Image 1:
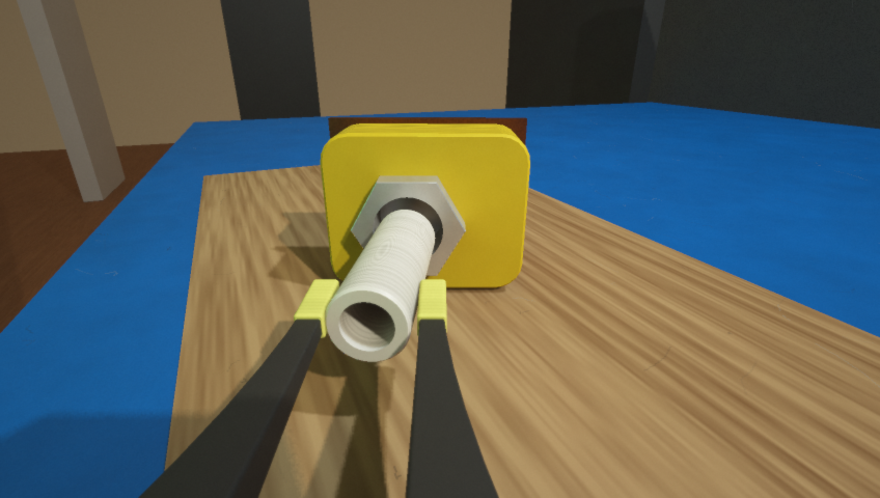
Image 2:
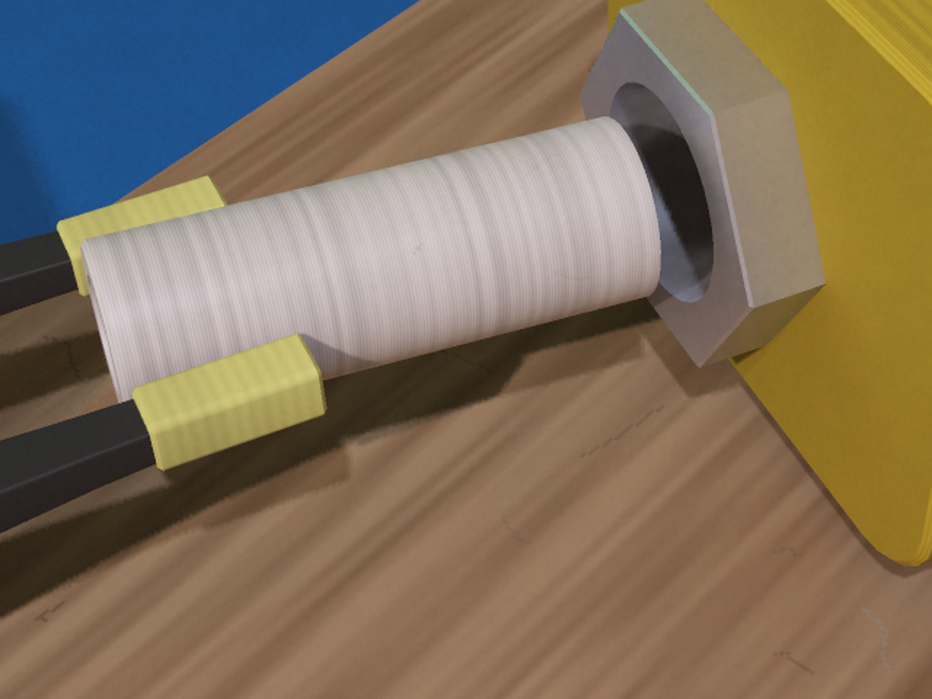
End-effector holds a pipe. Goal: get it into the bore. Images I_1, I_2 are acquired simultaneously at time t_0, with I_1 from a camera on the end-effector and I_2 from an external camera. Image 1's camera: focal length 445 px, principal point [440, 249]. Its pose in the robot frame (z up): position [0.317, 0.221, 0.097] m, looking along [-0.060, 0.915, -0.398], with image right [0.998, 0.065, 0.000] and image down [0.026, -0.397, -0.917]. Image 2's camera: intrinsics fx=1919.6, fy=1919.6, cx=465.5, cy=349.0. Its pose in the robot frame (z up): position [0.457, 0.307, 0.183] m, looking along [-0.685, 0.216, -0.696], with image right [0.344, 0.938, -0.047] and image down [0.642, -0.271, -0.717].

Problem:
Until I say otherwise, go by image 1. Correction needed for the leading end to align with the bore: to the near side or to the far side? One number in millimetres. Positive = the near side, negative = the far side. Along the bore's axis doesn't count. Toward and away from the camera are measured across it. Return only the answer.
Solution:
0.8
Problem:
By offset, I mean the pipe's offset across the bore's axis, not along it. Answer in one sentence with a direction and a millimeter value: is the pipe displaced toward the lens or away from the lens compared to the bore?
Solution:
It is displaced 0.8 mm away from the lens.
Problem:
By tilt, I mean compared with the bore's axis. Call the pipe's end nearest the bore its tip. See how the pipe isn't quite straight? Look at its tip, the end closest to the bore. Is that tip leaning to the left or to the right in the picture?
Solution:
Right
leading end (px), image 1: [406, 237]
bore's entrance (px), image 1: [407, 231]
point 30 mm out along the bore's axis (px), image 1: [400, 263]
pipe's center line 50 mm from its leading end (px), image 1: [378, 300]
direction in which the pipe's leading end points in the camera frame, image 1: [0.09, -0.38, 0.92]
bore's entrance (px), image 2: [658, 193]
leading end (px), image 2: [624, 207]
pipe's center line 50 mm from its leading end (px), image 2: [223, 306]
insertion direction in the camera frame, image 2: [0.92, -0.30, 0.25]
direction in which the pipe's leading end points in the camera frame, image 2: [0.95, -0.25, 0.21]
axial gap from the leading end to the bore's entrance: 4.5 mm
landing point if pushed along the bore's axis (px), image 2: [657, 196]
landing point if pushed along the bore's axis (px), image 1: [407, 233]
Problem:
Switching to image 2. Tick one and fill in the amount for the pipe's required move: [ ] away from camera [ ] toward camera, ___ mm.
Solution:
Toward camera, 0.7 mm
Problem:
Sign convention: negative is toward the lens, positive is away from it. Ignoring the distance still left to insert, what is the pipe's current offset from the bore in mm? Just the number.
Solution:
0.7
